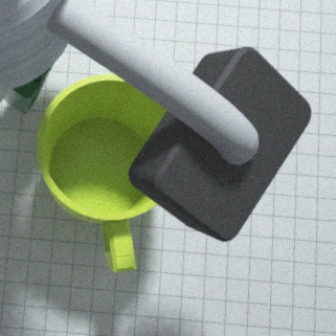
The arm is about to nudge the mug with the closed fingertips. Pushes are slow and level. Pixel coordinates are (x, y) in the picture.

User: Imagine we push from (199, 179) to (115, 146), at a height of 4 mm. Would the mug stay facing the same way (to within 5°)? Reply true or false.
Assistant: false
